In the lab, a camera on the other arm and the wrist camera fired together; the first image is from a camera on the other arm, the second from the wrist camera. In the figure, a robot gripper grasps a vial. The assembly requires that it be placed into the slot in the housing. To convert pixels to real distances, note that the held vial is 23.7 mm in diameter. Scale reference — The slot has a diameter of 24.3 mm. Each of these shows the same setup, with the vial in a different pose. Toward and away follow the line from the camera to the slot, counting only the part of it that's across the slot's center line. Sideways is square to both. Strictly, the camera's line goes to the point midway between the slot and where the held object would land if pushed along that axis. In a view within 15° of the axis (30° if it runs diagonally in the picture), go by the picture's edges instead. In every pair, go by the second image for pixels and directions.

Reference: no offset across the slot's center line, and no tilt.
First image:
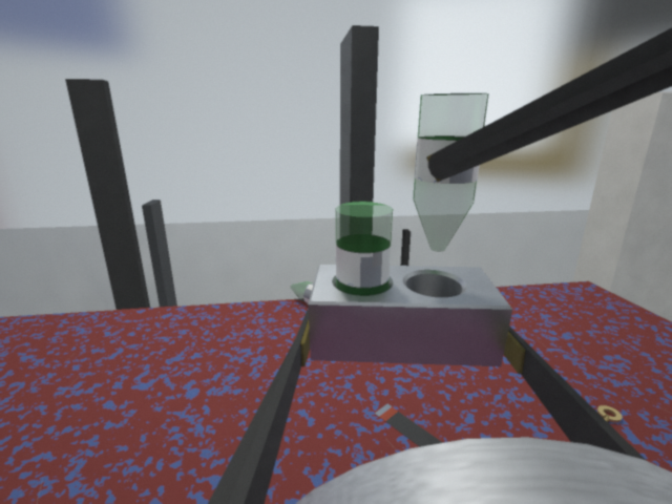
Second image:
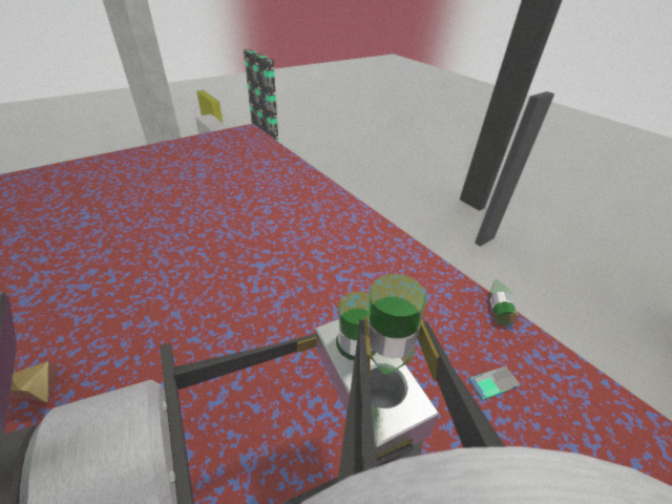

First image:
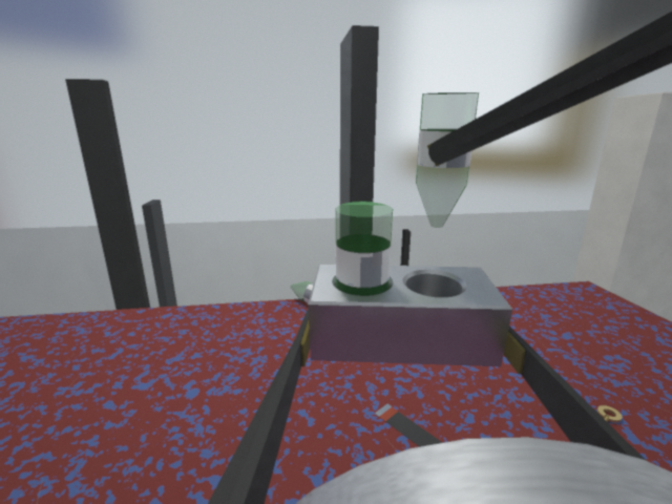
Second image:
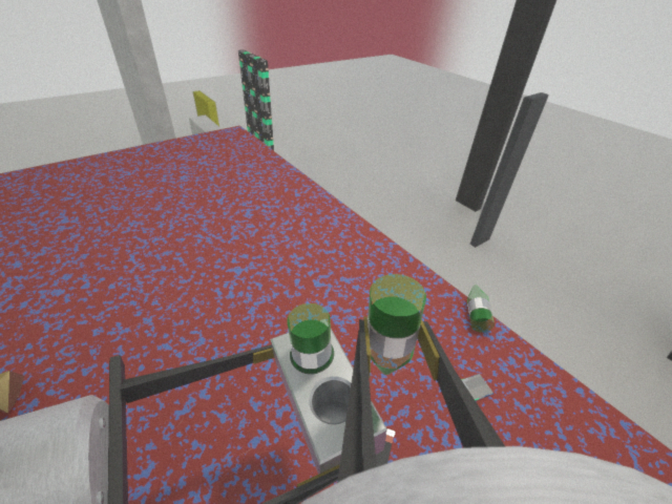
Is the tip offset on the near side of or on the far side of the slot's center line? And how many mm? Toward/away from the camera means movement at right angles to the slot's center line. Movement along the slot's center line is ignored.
Far side, 10.6 mm
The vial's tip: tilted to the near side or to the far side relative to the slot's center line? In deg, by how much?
0 degrees
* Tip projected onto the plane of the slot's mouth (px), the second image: (383, 385)

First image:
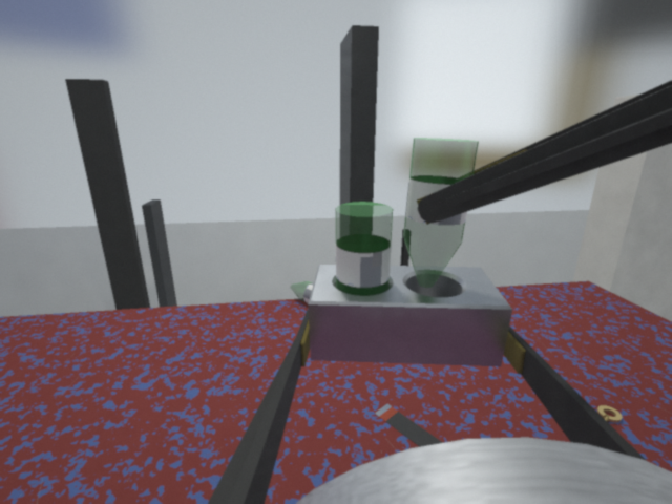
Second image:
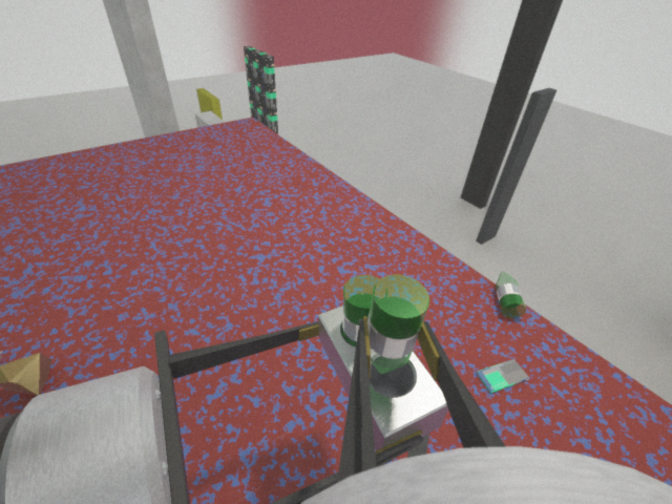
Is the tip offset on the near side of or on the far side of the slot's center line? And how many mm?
Far side, 1.3 mm
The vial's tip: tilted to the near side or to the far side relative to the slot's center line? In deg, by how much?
Far side, 1 degree
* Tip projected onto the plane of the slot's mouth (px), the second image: (382, 368)

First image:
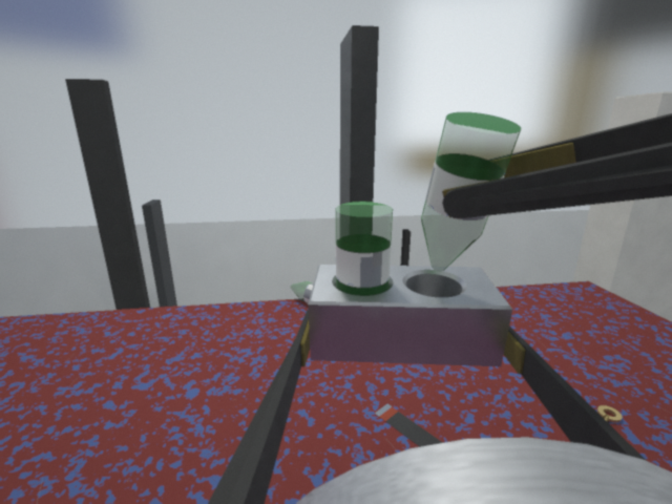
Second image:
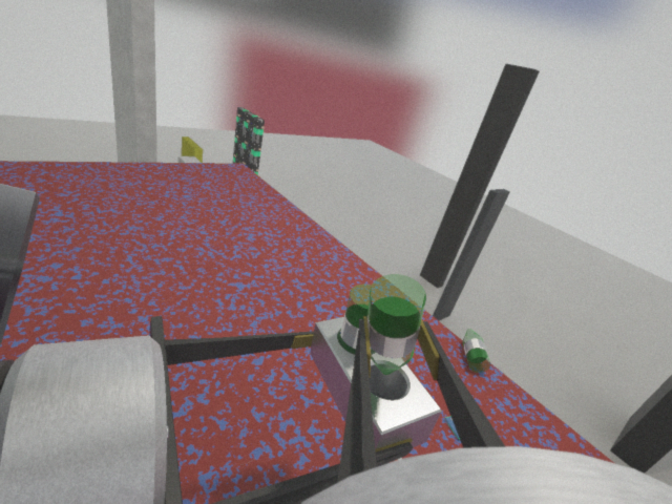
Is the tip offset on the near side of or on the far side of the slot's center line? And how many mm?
Near side, 2.4 mm
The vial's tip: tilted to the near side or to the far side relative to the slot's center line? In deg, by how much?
Far side, 14 degrees
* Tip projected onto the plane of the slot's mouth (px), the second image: (382, 381)

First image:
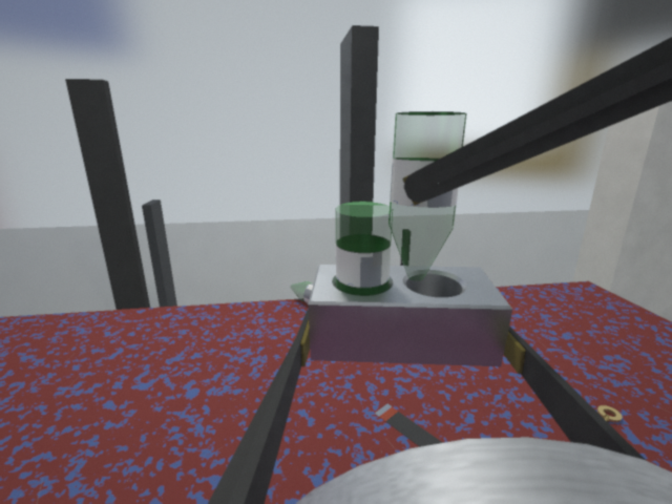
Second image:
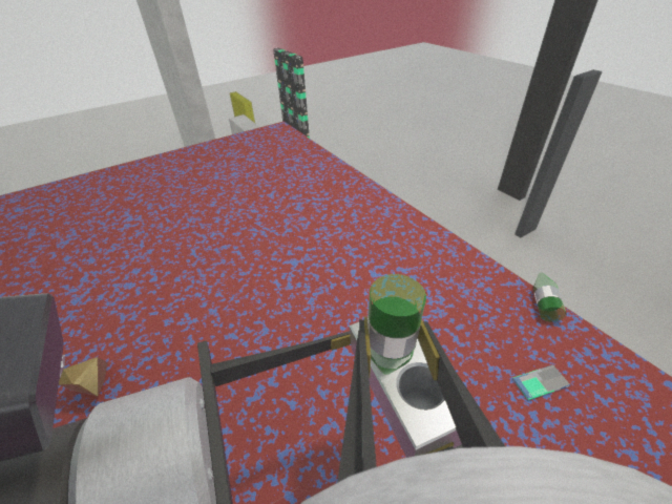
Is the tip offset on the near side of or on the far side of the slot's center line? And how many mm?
Far side, 0.4 mm
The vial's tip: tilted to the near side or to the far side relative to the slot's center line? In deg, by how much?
Near side, 1 degree
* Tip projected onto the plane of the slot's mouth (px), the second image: (386, 379)

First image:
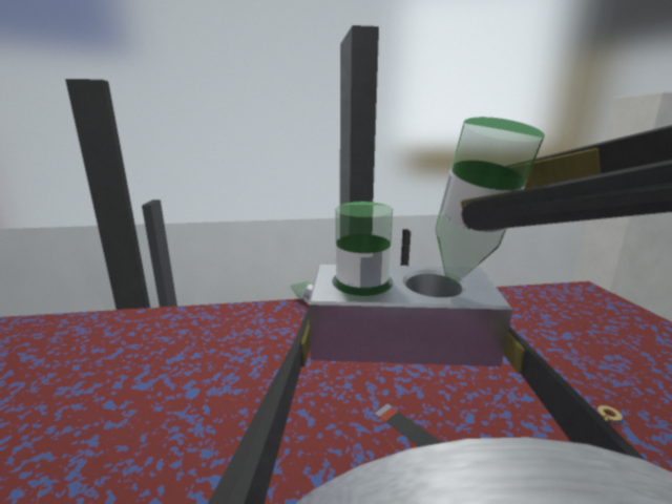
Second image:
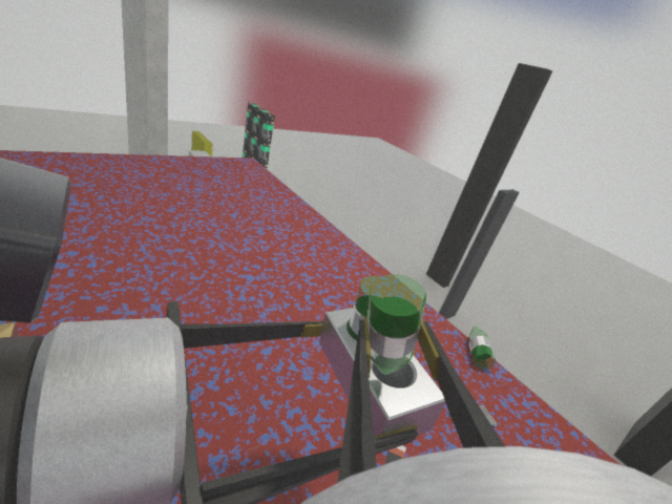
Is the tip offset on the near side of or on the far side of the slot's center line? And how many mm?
Near side, 10.8 mm
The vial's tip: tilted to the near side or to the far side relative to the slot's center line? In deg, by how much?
Far side, 14 degrees
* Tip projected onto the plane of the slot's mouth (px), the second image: (382, 379)
